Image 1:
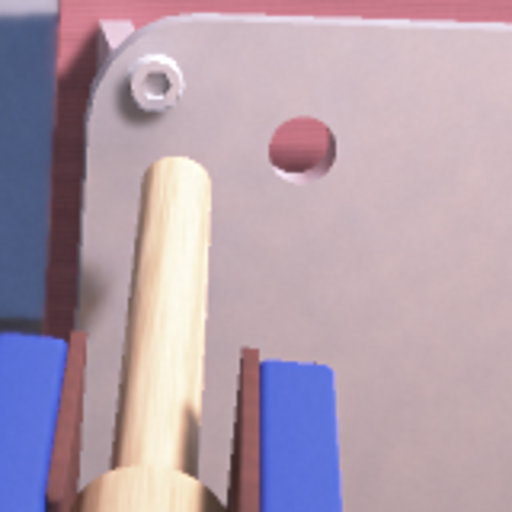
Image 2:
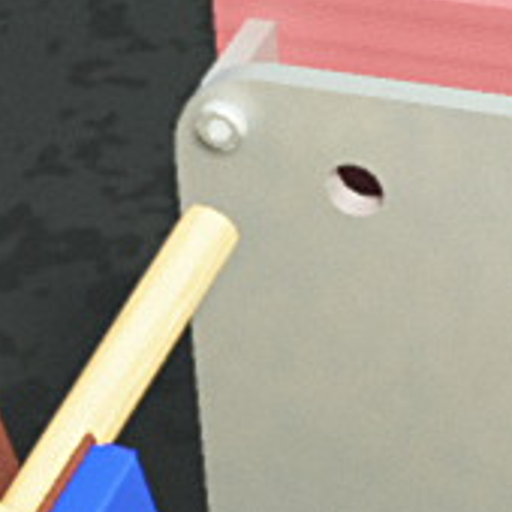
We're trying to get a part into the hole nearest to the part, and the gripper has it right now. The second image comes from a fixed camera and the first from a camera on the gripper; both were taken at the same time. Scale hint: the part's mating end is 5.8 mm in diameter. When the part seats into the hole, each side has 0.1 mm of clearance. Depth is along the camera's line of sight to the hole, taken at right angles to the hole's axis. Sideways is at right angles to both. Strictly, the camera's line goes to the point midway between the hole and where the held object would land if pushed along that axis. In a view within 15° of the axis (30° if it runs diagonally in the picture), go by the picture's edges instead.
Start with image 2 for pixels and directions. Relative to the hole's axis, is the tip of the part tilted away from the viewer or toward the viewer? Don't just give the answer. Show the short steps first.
If it were straight, the part would be seen about 41° from end-on
It's seen about 60° from end-on
Its back end leans 60 - 41 = 19° away from the viewer, so its tip points toward the viewer
Answer: Toward
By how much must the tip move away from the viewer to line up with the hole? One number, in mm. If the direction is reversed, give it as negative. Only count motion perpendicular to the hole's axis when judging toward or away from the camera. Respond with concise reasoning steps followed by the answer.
Image 2: tip at (211,226), hole at (354,190)
Image 1: tip at (176,186), hole at (302,150)
Let g be the gap along the axis, d the offset away from image 2's camera, and s the offset to the right in image 2
s ≈ -9.9 mm
In image 2 it looks 10.3 mm out along the axis: 0.63 g + 0.78 d + 0.02 s = 10.3
In image 1 it looks -10.2 mm across the axis (right is positive): -0.93 d + 0.37 s = -10.2
Solving: g = 8.0 mm, d = 7.0 mm
Answer: -7.0
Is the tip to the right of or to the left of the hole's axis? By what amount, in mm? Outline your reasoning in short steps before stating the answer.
Tip at (211,226), hole at (354,190)
Gap along the axis ≈ 8.1 mm
Pushed straight in, it lands at (240,182)
Its miss has a component of 100.2 px to the left
Scale that way ≈ 10.13 px/mm
Offset = 100.2 / 10.13 = 9.9 mm
Answer: Left, 9.9 mm
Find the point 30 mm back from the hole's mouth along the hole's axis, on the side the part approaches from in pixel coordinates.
(246,367)
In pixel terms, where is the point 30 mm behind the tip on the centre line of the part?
(62,463)
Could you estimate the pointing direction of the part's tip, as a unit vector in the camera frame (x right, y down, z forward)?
[0.47, -0.73, 0.49]
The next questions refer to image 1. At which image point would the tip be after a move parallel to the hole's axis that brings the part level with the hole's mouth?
(164,160)
